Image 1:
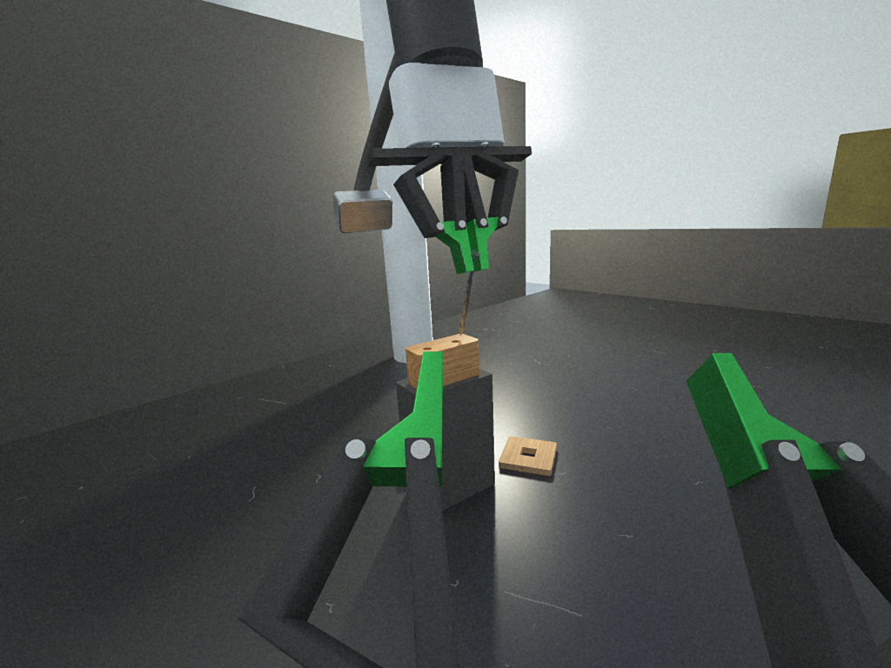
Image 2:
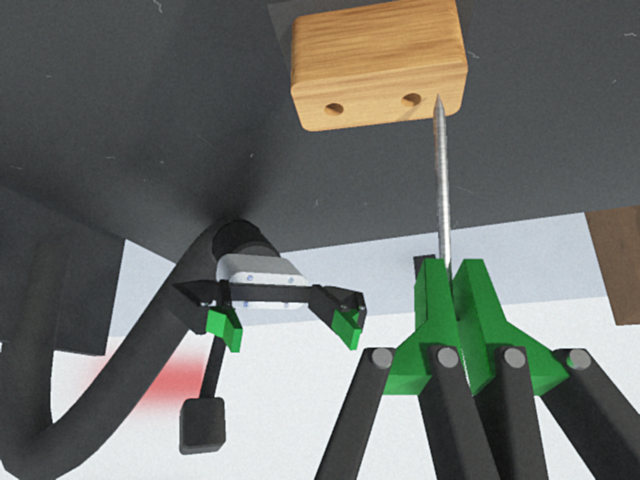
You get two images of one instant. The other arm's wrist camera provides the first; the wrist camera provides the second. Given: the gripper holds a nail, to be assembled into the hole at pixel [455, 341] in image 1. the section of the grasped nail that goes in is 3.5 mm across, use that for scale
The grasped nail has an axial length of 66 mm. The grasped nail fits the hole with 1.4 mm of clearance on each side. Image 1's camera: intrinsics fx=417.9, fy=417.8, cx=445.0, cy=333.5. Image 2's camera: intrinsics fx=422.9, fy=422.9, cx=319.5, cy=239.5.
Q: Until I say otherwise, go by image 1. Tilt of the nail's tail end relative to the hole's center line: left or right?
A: Right
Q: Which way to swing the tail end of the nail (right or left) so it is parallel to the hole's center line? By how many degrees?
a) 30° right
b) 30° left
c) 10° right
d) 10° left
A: d
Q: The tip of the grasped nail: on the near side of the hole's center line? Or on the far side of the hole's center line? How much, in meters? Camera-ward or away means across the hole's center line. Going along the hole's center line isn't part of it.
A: 0.0074 m to the far side
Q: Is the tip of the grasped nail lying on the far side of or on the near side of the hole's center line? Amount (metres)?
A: 0.0074 m to the far side
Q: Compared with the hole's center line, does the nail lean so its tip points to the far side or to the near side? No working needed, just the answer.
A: Far side
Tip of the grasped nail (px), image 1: (460, 335)
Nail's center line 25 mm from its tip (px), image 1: (465, 306)
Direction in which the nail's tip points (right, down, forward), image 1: [-0.12, 0.81, 0.57]
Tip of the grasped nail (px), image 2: (438, 93)
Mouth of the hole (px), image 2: (411, 100)
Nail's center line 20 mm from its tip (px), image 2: (441, 161)
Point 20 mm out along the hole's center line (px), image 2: (417, 155)
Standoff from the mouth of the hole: 0.0020 m
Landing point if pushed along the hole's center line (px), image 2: (437, 88)
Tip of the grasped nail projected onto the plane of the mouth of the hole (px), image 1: (460, 338)
